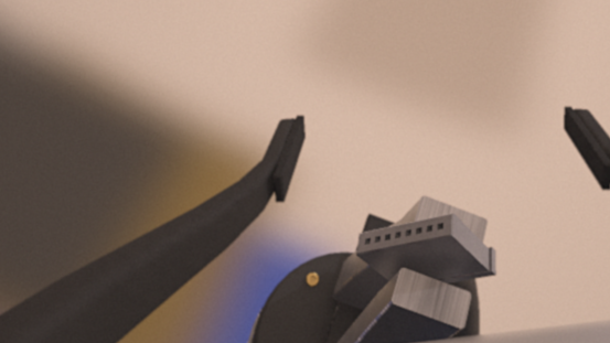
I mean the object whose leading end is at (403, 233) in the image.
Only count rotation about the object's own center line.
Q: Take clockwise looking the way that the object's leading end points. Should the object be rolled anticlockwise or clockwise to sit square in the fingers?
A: anticlockwise
